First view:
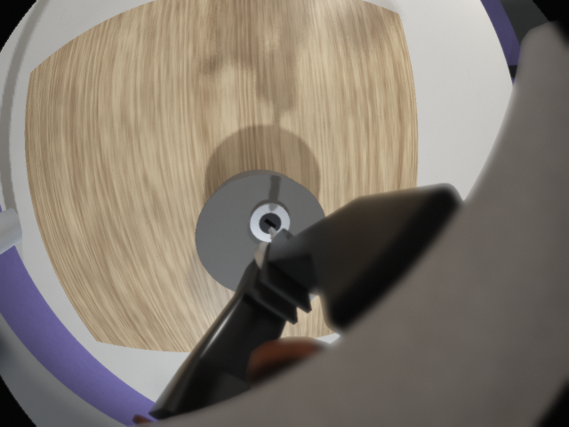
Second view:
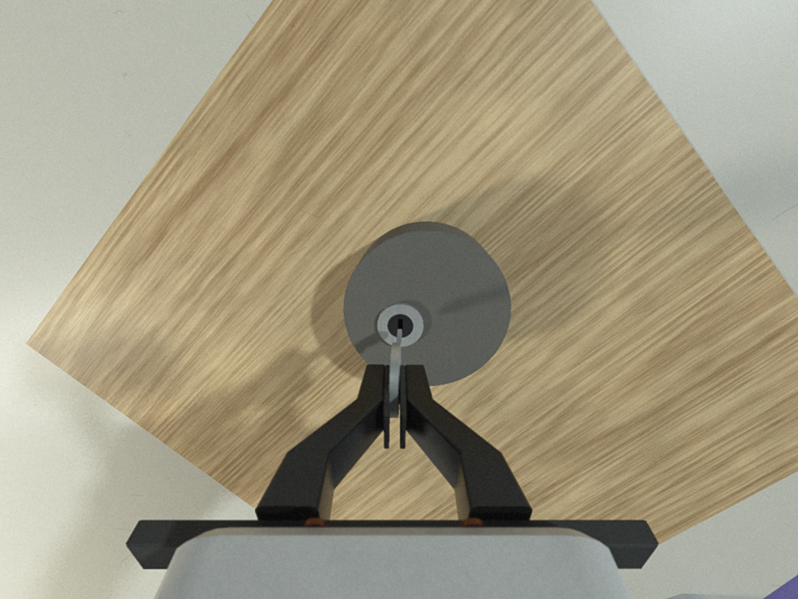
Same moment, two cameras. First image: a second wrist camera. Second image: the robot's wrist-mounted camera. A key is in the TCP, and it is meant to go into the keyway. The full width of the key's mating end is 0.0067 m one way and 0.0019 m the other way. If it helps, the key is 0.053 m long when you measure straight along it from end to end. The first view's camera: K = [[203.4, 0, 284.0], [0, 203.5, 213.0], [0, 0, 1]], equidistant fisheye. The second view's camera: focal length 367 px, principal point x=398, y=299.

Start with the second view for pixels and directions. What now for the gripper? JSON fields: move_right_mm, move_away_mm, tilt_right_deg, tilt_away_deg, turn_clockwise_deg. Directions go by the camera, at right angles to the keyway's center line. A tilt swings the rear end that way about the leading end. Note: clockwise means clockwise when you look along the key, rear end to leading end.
{"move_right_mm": -0.1, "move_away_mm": 0.0, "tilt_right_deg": 0, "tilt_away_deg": 0, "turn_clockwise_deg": 0}
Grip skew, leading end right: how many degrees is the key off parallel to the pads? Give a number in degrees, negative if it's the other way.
3
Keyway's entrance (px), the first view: x=270, y=223
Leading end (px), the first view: x=271, y=229
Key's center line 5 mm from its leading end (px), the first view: x=273, y=232
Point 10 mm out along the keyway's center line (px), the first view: x=272, y=230
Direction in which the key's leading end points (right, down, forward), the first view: [-0.18, -0.29, 0.94]
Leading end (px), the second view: x=399, y=333
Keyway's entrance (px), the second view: x=400, y=326
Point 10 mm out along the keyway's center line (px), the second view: x=399, y=334
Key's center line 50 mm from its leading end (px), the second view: x=394, y=394
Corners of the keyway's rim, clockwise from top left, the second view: x=397, y=318, x=403, y=319, x=402, y=333, x=397, y=332
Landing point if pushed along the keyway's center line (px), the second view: x=400, y=326
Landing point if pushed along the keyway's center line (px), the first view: x=270, y=223
